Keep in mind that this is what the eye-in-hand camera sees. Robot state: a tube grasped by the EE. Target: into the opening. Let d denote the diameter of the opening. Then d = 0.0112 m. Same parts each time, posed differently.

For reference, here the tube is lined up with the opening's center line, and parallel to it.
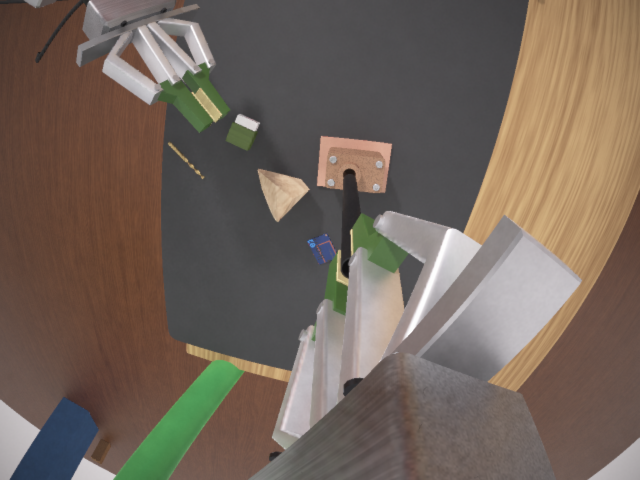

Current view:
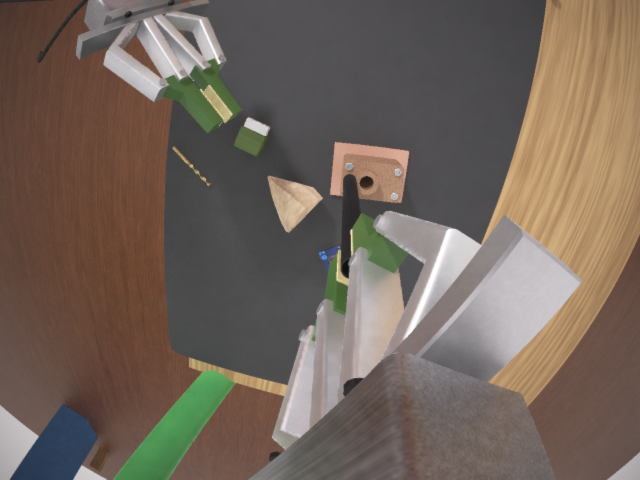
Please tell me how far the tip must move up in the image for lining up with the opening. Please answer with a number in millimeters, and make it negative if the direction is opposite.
-2
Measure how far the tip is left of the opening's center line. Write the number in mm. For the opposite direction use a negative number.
13
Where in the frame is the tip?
(349, 180)
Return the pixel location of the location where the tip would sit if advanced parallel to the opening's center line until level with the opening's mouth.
(349, 180)

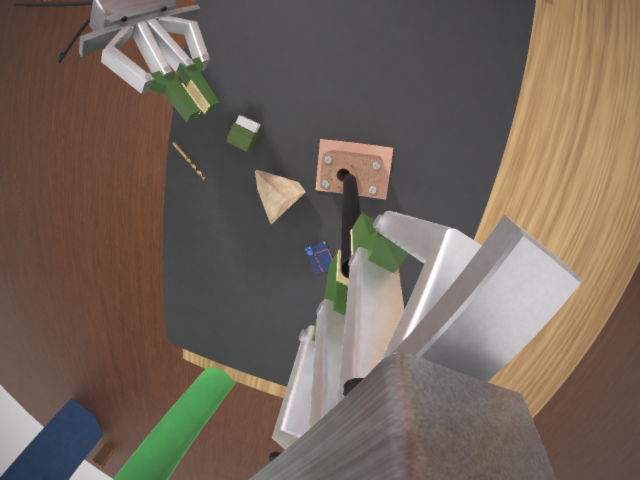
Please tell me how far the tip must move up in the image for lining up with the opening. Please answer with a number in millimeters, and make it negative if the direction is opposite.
3
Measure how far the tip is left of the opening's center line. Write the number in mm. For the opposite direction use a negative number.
-6
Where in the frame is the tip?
(349, 180)
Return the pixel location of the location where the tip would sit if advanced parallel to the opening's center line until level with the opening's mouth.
(350, 179)

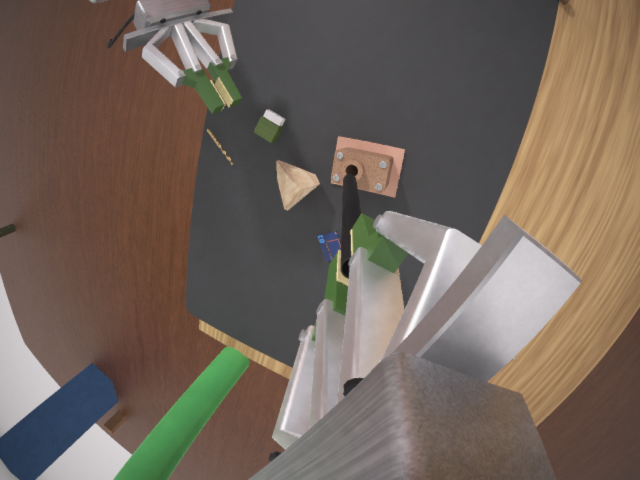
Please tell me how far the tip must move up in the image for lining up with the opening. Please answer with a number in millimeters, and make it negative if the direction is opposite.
3
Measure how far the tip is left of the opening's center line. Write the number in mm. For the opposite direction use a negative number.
-5
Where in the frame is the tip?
(349, 180)
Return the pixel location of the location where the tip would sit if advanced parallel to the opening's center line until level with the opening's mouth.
(357, 175)

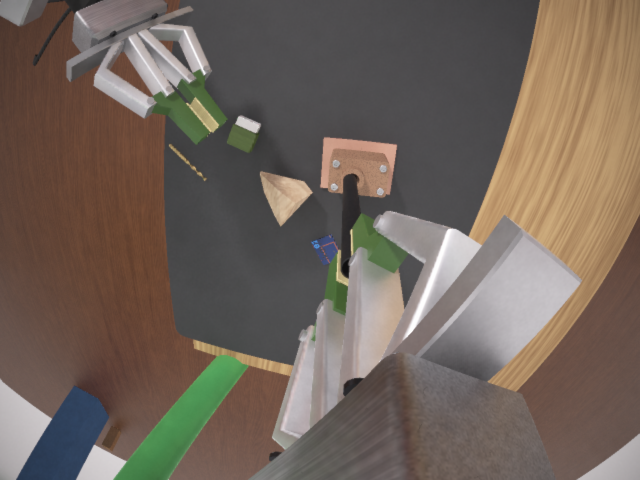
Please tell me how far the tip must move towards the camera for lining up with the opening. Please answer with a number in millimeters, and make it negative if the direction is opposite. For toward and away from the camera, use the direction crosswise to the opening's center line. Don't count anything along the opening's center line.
-3
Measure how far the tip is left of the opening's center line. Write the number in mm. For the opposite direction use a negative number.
2
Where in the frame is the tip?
(349, 180)
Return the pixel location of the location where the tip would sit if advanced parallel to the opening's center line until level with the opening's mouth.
(349, 176)

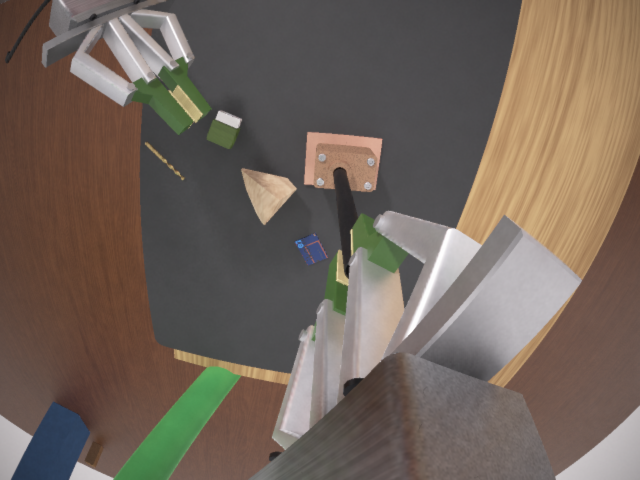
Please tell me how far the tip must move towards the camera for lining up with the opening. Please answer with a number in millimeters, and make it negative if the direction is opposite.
0
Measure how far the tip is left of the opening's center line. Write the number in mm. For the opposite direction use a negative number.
0
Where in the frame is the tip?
(340, 175)
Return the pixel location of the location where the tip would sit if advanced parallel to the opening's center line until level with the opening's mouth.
(339, 174)

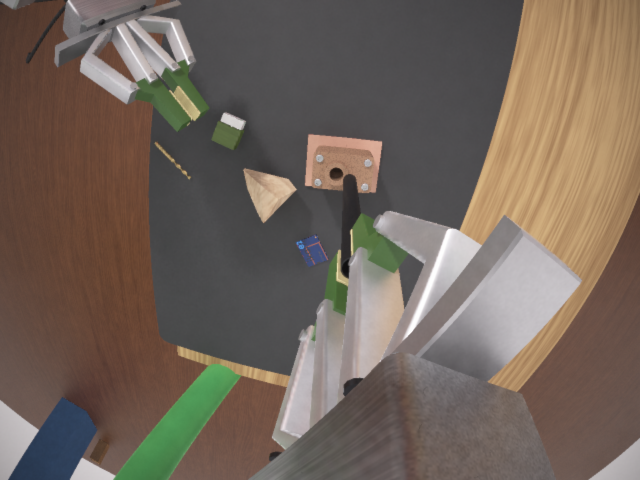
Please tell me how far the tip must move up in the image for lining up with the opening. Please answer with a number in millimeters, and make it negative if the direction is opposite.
3
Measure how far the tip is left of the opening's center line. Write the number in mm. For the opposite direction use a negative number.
-11
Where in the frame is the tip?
(349, 180)
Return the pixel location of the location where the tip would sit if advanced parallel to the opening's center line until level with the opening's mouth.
(349, 178)

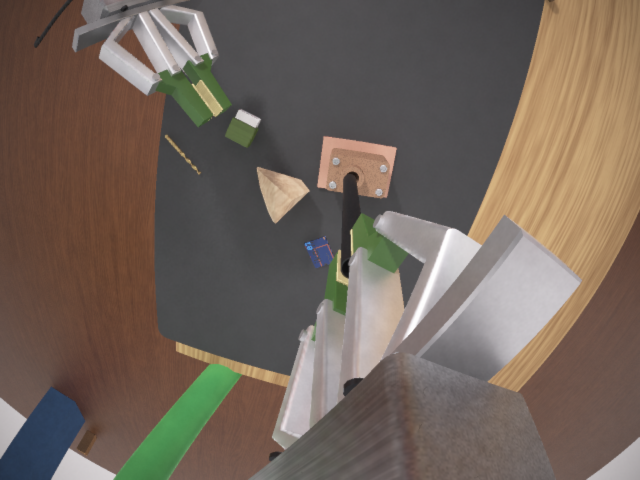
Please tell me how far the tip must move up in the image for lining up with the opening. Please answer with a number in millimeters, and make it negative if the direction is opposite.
0
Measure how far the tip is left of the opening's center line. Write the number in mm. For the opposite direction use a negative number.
2
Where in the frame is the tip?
(349, 180)
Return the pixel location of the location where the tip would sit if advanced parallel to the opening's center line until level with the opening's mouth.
(349, 178)
